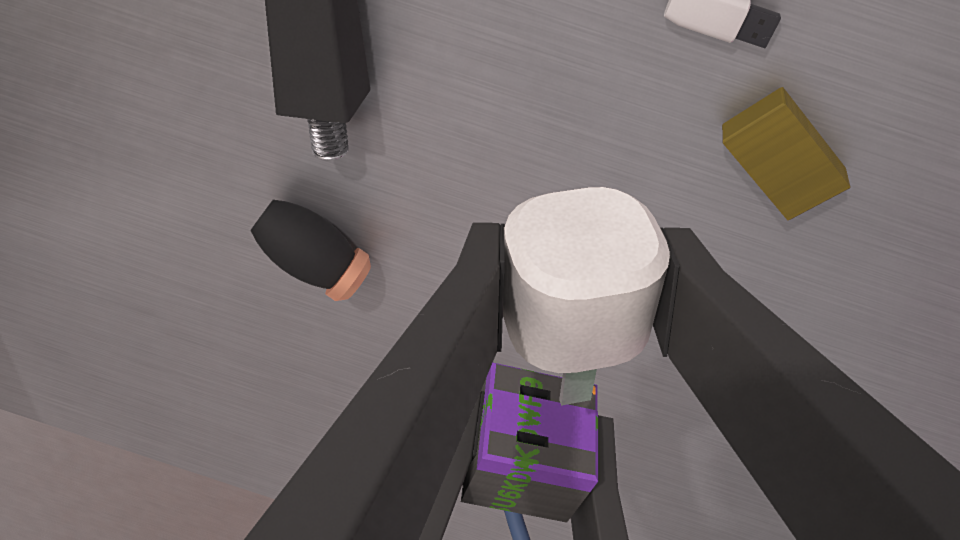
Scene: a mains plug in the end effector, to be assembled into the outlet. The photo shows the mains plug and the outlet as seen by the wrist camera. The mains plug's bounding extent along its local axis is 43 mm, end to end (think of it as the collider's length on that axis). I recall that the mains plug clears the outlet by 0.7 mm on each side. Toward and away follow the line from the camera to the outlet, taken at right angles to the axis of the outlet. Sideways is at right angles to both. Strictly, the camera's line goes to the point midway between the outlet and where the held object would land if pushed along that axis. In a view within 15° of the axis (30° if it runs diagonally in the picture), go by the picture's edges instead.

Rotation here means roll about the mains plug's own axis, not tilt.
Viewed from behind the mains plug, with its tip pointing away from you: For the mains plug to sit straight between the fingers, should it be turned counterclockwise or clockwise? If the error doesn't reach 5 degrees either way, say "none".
clockwise
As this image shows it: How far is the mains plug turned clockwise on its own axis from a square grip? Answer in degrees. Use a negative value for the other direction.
-13.9
